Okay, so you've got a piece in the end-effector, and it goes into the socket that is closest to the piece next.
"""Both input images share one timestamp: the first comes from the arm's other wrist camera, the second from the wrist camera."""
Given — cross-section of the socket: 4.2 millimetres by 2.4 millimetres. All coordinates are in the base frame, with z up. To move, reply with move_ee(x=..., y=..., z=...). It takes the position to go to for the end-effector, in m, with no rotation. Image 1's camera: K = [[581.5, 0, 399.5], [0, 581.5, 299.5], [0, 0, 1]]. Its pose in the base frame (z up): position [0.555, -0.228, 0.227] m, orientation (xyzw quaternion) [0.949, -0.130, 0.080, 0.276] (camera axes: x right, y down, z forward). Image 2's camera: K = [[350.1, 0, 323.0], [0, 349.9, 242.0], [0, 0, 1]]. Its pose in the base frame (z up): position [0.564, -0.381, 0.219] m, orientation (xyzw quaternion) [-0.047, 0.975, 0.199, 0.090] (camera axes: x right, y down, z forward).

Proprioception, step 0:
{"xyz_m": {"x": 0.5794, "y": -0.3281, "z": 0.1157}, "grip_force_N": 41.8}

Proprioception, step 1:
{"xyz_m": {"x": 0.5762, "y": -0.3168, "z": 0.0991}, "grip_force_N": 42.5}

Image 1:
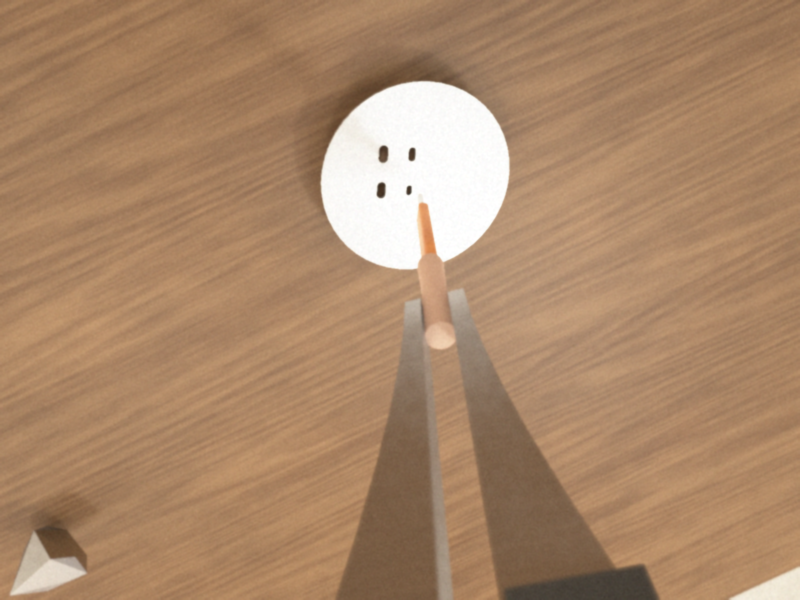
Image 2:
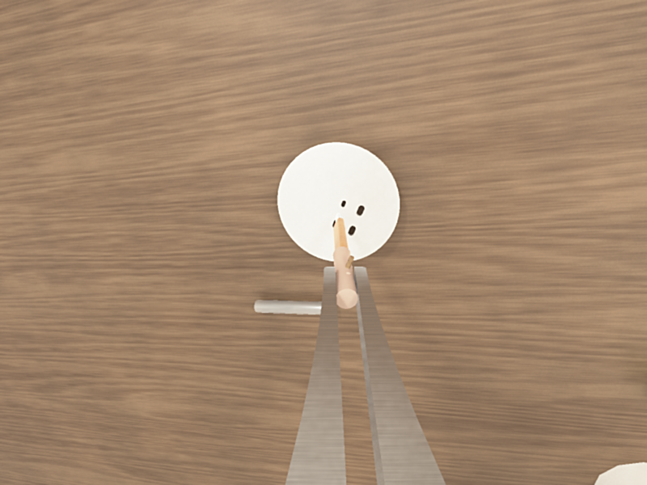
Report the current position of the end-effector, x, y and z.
{"x": 0.5762, "y": -0.3168, "z": 0.0991}

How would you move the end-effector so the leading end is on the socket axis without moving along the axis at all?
move_ee(x=0.5753, y=-0.3196, z=0.0991)

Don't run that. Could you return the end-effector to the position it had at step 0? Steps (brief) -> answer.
Now at {"x": 0.5762, "y": -0.3168, "z": 0.0991}
Move by {"x": 0.0032, "y": -0.0113, "z": 0.0166}
x: 0.5762 + 0.0032 = 0.5794
y: -0.3168 - 0.0113 = -0.3281
z: 0.0991 + 0.0166 = 0.1157
Answer: move_ee(x=0.5794, y=-0.3281, z=0.1157)

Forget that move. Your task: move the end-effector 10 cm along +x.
move_ee(x=0.6762, y=-0.3168, z=0.0991)
